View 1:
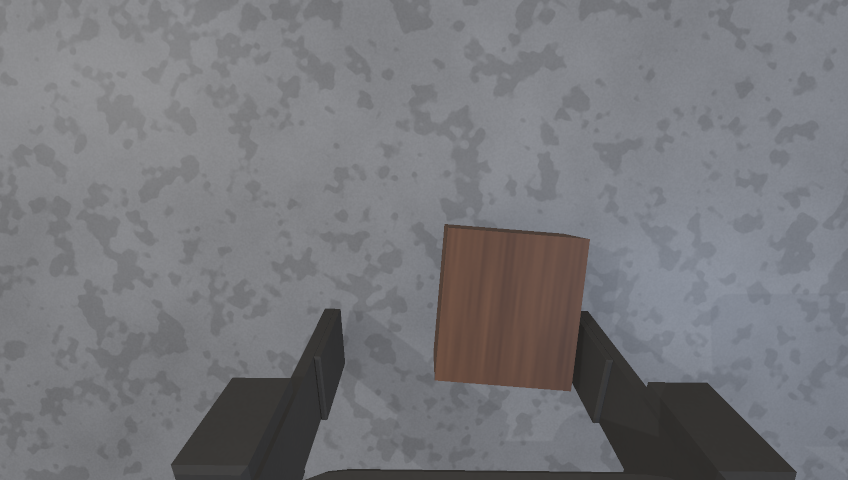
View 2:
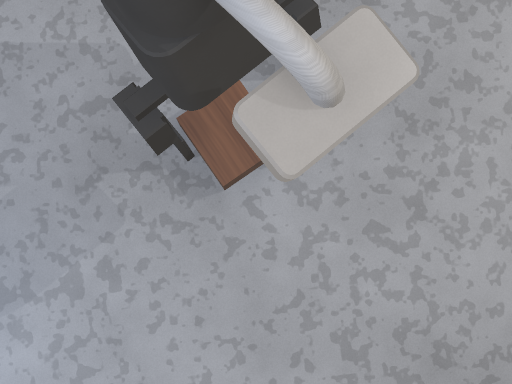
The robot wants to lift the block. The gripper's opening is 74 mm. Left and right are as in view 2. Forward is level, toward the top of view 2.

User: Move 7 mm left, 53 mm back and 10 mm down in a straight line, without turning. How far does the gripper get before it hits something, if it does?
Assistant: About 10 mm
